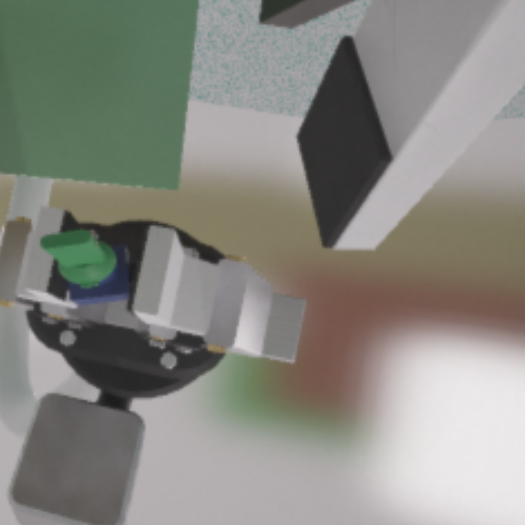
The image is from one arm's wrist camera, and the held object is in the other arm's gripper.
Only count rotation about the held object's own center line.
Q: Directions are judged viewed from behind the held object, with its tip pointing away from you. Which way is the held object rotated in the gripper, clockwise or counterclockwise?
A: clockwise
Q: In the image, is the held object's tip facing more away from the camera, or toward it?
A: toward
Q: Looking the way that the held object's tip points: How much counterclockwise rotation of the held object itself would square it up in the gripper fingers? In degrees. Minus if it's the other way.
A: +19
